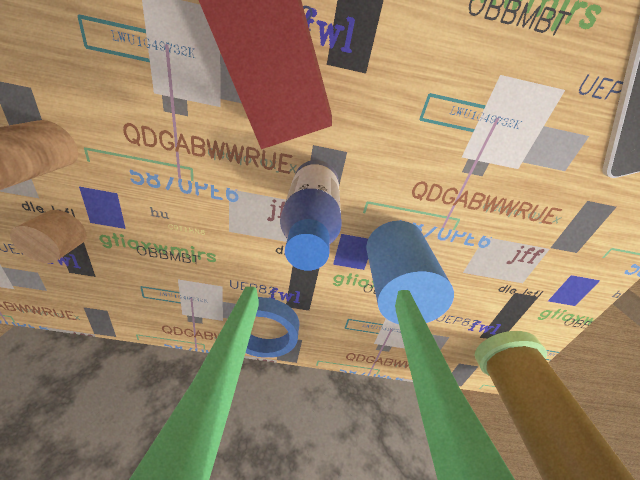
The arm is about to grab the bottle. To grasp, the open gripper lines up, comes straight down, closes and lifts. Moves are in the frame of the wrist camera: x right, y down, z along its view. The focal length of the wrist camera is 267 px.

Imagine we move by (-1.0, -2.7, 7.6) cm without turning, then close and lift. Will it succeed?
Yes.
